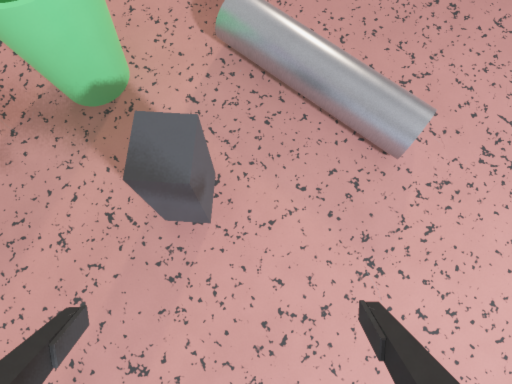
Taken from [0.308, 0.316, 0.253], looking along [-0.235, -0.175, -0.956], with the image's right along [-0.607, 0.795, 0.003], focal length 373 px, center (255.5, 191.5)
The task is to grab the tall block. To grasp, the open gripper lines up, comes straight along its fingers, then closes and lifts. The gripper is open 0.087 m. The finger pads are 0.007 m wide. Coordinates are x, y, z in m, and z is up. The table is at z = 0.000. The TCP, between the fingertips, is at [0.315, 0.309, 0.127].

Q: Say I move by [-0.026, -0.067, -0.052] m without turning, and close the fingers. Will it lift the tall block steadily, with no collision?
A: Yes.

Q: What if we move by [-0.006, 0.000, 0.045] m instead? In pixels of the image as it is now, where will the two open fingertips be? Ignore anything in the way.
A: [19, 293] and [430, 286]

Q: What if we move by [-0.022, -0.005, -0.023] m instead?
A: [142, 258] and [361, 254]

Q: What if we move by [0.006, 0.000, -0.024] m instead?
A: [104, 326] and [333, 321]

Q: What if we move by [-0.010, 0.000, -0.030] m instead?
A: [137, 293] and [351, 289]

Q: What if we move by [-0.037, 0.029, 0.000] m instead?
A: [230, 278] and [491, 273]

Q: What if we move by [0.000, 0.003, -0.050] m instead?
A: [141, 316] and [334, 313]

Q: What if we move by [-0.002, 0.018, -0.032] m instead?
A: [159, 336] and [378, 332]

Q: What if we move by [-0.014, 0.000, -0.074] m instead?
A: [169, 288] and [335, 285]
